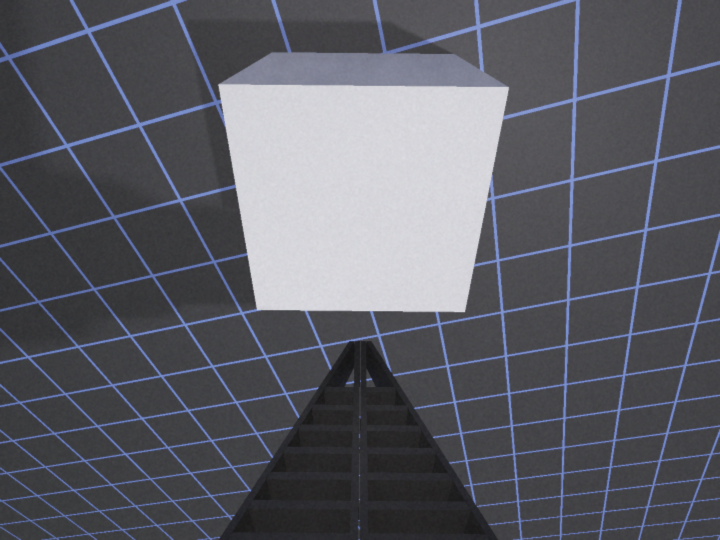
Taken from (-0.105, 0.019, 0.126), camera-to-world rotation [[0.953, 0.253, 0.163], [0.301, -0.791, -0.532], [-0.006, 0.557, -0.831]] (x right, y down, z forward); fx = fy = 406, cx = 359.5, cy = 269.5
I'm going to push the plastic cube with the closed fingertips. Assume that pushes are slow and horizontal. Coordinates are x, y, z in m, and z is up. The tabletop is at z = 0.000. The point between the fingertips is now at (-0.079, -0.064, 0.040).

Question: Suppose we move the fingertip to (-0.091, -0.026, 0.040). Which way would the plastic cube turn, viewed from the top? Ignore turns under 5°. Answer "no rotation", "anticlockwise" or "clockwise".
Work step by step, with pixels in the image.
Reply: The push goes from (360, 354) to (359, 235).
In the image, it goes mostly up.
The center of mass is at (362, 173). Projected to the push's height, it's at (362, 197).
The push's line passes through the center of mass.
Pushing up, through the center of mass, slides it with almost no turn.
Answer: no rotation

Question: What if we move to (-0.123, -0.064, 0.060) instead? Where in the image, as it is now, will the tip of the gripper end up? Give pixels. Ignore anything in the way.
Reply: (182, 376)

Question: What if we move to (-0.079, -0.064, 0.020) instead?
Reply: (360, 310)

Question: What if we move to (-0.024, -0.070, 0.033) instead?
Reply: (507, 386)

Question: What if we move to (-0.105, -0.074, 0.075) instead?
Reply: (236, 472)

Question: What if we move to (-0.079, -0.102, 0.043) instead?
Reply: (326, 436)

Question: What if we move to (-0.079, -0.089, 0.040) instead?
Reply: (337, 404)

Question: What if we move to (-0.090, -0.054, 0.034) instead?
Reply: (335, 306)
